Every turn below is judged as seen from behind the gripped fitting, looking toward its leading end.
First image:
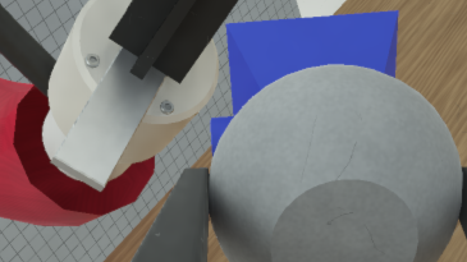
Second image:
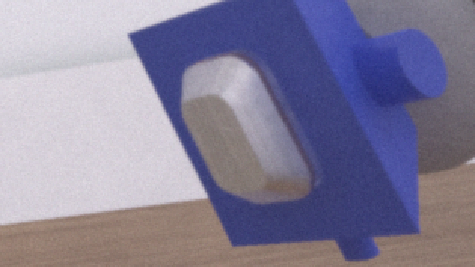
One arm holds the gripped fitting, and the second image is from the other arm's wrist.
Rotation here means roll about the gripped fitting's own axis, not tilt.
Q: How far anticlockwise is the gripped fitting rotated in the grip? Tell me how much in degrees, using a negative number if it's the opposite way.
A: 4
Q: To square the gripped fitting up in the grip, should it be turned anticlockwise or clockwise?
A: clockwise
